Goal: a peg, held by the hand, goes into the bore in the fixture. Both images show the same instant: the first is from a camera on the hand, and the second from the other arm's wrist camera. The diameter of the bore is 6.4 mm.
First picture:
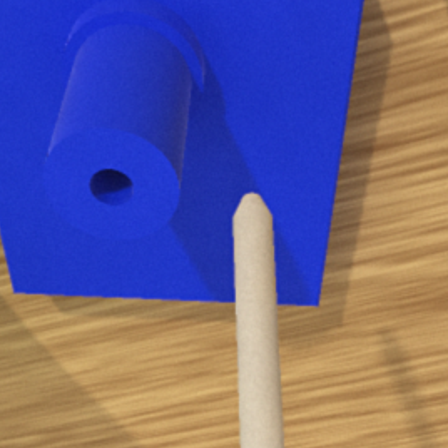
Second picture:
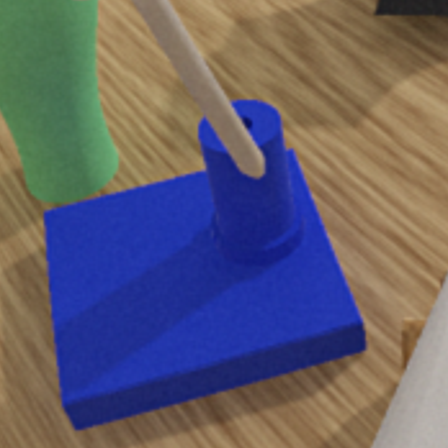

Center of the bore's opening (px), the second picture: [239, 125]
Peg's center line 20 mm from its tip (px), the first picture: [257, 322]
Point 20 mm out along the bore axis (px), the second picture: [226, 52]
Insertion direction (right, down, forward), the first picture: [0.00, -0.76, 0.65]
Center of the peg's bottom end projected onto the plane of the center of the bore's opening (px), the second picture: [259, 179]
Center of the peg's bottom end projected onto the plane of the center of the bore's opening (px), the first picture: [251, 191]
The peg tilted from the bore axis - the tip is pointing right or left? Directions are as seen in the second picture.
Right
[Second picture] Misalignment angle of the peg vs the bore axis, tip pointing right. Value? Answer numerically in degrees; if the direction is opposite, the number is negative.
16.5
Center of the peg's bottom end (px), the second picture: [258, 173]
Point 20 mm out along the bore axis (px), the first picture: [93, 281]
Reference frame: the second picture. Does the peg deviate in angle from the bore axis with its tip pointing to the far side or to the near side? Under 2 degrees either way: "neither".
Far side
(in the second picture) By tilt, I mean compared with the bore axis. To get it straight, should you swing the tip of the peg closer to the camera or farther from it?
closer
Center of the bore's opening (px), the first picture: [111, 187]
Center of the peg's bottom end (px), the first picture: [251, 199]
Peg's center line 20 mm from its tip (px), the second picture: [218, 111]
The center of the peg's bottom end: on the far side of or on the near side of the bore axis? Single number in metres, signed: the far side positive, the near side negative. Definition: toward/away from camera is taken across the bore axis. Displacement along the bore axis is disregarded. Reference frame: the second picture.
-0.0202
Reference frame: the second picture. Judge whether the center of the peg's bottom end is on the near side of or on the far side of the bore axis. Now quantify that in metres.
0.0202 m to the near side
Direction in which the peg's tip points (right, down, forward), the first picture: [-0.04, -0.92, 0.40]
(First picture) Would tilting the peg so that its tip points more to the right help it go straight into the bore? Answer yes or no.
yes
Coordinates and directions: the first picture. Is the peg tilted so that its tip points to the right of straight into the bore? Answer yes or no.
no
